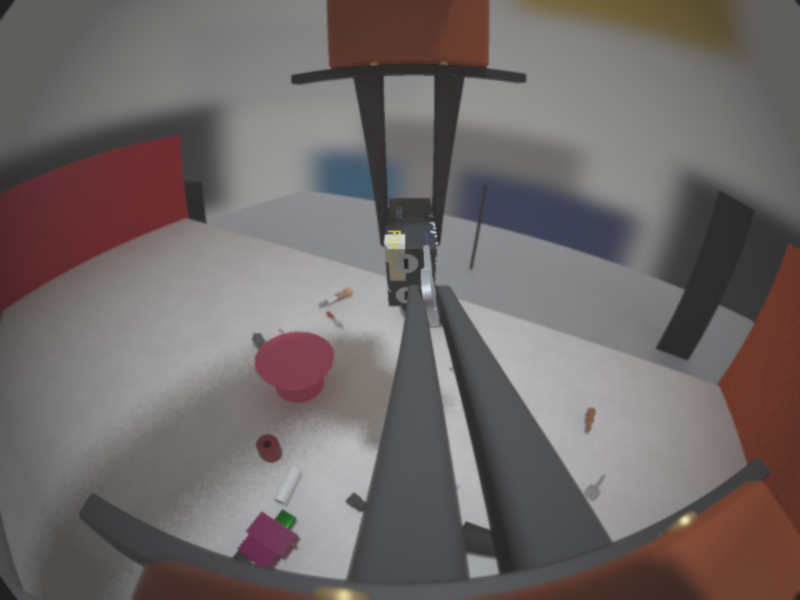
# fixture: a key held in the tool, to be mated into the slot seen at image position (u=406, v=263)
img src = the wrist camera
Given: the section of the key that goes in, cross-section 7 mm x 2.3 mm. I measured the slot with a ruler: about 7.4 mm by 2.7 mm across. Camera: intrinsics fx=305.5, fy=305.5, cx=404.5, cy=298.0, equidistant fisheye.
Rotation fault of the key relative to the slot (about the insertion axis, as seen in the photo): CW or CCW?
CCW

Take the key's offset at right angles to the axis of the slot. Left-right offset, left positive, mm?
-11.2 mm

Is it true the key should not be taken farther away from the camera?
No

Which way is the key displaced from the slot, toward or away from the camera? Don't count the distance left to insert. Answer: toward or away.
toward

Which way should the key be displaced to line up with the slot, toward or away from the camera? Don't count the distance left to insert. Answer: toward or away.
away

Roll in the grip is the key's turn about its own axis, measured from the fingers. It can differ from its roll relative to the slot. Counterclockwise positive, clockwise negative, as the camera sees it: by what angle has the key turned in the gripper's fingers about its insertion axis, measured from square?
15°
